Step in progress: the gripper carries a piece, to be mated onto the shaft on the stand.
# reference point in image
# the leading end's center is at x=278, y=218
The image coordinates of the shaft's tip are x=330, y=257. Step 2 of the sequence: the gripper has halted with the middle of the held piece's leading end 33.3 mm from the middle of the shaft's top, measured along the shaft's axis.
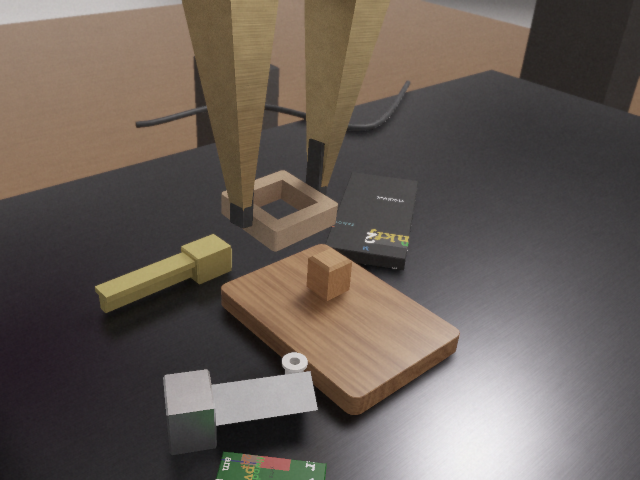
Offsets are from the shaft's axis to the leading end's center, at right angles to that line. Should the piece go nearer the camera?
No
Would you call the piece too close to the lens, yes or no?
Yes
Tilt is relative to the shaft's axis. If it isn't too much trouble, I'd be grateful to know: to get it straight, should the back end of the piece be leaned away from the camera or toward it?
Away
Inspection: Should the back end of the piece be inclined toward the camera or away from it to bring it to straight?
The back end should be inclined 3° away from the camera.
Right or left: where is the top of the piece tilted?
right
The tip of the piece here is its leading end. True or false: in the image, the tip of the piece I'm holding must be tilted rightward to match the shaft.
True
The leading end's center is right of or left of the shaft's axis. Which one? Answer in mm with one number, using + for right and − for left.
-33.5
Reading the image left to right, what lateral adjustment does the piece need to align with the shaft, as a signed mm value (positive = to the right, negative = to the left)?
+33.5 mm
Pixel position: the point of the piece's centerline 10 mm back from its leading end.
x=279, y=204
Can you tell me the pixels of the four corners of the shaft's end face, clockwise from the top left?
x=312, y=256, x=331, y=248, x=348, y=258, x=329, y=267
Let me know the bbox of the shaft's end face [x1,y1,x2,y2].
[312, 248, 348, 267]
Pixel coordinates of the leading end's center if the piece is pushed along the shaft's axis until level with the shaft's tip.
x=277, y=264
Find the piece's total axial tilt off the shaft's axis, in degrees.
4°
